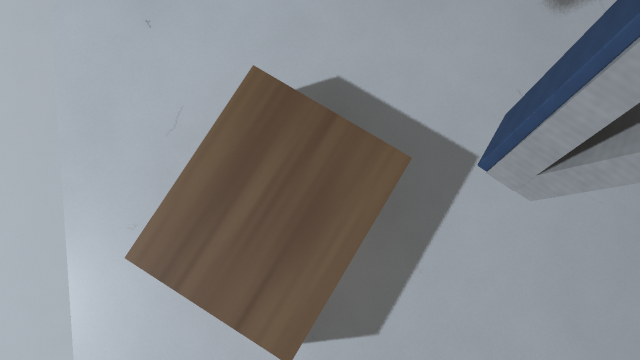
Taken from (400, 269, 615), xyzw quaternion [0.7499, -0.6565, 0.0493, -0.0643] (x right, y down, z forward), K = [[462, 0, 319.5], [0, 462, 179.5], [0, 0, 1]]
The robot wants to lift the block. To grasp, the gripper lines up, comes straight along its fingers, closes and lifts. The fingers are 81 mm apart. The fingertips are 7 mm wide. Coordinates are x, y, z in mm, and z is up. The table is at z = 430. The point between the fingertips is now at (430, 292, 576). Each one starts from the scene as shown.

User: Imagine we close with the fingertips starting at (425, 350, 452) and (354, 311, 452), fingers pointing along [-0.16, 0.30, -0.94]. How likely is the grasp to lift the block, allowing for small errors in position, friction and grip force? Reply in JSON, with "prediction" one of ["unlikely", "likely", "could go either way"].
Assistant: {"prediction": "unlikely"}

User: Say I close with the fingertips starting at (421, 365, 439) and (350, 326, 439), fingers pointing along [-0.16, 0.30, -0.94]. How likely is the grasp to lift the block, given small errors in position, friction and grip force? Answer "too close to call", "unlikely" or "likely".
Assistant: unlikely

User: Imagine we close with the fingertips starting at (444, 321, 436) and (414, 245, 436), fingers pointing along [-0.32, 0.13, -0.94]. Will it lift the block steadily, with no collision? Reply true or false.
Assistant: true

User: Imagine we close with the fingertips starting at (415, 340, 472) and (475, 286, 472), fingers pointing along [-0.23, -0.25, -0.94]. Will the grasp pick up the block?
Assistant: No.

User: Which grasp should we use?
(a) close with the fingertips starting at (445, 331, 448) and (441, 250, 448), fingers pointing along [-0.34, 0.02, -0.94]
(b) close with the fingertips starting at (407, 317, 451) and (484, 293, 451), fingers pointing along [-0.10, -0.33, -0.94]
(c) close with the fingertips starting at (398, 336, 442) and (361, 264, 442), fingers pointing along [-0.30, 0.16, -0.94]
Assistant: (c)

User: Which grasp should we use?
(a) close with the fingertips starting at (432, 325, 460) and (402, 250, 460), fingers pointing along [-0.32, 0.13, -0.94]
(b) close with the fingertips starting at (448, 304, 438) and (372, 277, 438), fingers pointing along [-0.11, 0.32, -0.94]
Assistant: (a)

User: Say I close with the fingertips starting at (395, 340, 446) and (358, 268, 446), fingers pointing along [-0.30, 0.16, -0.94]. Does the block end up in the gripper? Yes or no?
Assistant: Yes
